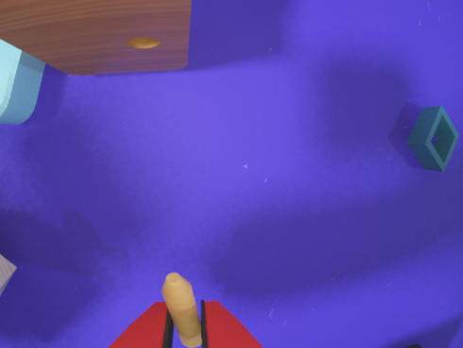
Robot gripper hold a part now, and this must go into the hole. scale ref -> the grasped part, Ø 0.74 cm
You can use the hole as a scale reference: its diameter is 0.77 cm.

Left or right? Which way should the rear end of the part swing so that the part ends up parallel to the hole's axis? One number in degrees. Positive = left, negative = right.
+10
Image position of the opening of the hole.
[142, 43]
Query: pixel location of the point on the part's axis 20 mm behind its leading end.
[186, 319]
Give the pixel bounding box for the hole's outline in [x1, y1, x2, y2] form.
[125, 37, 159, 48]
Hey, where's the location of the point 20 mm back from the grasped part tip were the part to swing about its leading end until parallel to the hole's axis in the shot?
[176, 337]
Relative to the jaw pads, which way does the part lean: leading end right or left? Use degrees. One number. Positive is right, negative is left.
-7
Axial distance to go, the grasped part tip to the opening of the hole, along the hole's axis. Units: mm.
54.7 mm
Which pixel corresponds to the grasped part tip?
[173, 277]
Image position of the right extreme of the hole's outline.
[159, 42]
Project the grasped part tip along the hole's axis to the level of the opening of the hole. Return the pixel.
[164, 42]
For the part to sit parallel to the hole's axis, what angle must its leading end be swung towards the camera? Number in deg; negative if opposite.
-18
